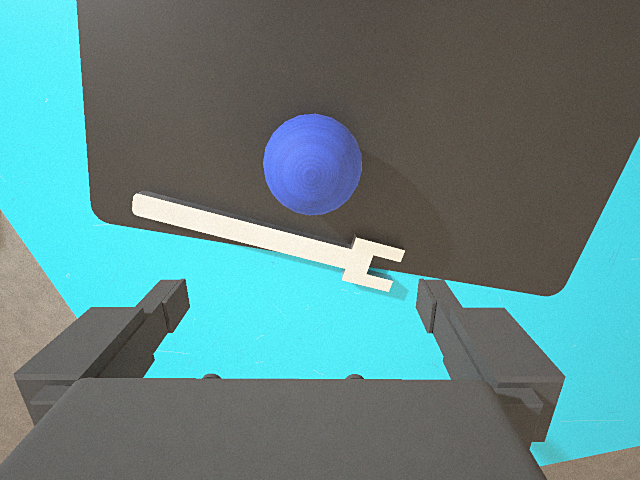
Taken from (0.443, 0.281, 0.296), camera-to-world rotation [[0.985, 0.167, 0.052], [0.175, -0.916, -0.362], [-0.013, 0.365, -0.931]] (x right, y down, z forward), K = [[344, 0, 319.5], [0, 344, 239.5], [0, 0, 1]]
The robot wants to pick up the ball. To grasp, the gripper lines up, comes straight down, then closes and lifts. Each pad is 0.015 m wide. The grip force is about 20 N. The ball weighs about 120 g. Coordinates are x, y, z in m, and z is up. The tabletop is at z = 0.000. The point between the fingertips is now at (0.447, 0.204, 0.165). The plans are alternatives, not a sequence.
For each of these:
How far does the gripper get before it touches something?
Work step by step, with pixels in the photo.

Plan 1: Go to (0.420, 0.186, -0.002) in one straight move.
Path of the gripper's tip: (302, 292) to (280, 211)
Height above the table: 0.165 m to -0.002 m
After 0.157 m, a finger hits the wrench at (223, 215).
Answer: About 0.157 m

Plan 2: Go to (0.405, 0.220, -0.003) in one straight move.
Path of the gripper's tip: (302, 292) to (269, 171)
Height above the table: 0.165 m to -0.003 m
After 0.109 m, a finger hits the ball at (348, 189).
Answer: About 0.109 m

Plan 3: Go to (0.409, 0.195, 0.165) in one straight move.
Path of the gripper's tip: (302, 292) to (214, 296)
Height above the table: 0.165 m to 0.165 m
Nothing is in the way.
Answer: All the way

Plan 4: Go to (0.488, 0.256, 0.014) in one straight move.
Path of the gripper's tip: (302, 292) to (374, 148)
Height above the table: 0.165 m to 0.014 m
After 0.106 m, a finger hits the ball at (281, 172).
Answer: About 0.106 m
